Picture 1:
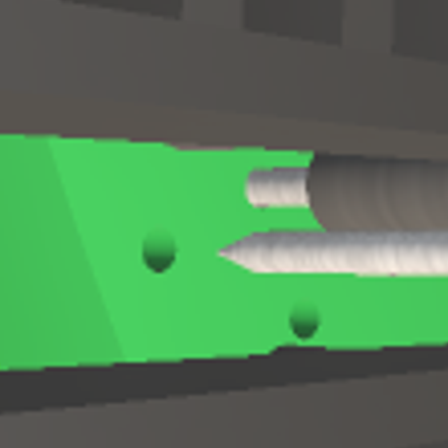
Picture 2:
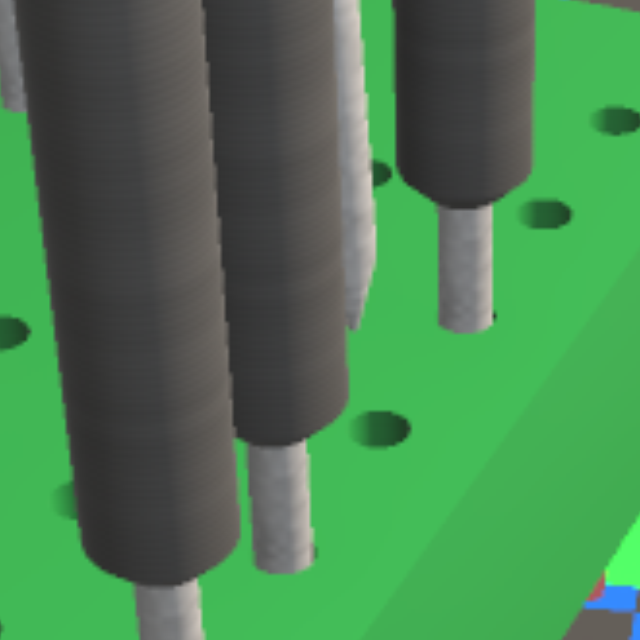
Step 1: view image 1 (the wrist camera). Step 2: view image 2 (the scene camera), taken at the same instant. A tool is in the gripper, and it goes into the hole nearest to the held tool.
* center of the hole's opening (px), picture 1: (159, 249)
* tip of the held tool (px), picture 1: (220, 252)
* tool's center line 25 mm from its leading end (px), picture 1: (398, 252)
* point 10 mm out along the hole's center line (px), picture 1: (218, 250)
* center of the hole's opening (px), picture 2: (378, 429)
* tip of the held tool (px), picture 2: (354, 329)
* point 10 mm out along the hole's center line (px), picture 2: (375, 310)
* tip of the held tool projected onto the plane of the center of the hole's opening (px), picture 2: (357, 412)
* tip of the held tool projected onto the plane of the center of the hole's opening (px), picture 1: (178, 251)

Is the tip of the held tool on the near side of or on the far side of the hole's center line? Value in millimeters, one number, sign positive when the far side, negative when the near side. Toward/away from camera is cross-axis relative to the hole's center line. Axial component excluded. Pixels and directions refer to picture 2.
2.1

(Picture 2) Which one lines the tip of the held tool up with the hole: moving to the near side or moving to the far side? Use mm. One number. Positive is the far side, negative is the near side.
-2.1

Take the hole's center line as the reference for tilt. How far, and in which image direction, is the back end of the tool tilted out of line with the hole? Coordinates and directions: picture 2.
2° to the left

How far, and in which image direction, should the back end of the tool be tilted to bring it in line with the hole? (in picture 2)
2° to the right
